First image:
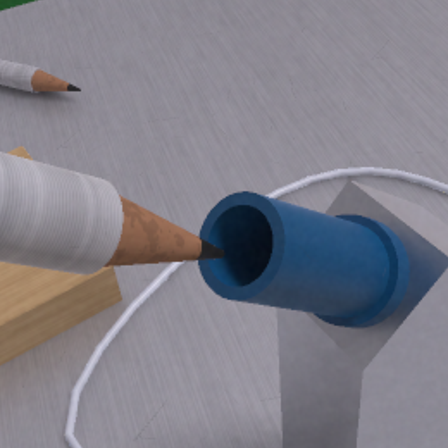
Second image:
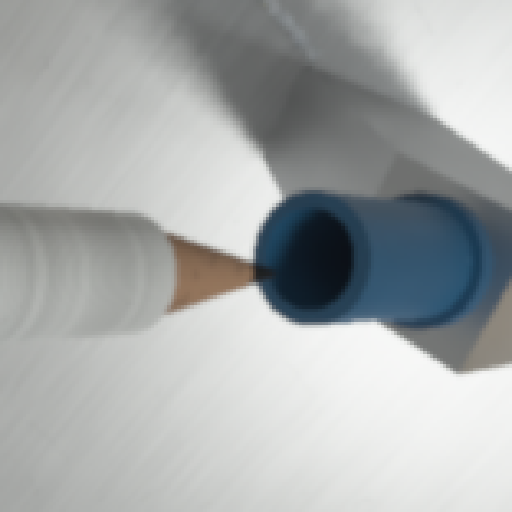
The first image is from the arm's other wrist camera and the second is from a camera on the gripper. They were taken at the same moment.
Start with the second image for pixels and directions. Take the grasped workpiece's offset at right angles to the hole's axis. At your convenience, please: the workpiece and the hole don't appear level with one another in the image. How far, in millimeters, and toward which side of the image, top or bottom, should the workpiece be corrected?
Toward the top, 2.3 mm

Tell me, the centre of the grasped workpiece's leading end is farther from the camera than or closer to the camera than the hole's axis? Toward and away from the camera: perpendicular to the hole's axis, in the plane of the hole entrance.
Farther

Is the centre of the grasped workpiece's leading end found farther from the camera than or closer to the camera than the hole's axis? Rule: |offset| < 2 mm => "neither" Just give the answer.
Farther

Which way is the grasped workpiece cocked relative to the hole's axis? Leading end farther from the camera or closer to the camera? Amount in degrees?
0.0°
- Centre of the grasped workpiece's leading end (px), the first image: (221, 254)
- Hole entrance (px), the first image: (238, 245)
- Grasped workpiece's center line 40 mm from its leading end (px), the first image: (55, 219)
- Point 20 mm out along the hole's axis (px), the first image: (168, 229)
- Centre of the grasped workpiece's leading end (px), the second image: (270, 273)
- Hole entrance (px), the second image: (308, 258)
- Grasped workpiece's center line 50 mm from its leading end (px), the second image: (31, 273)
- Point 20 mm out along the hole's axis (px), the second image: (235, 257)
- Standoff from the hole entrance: 7.2 mm
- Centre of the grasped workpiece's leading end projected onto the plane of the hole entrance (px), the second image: (295, 273)
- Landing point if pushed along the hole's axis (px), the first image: (245, 259)
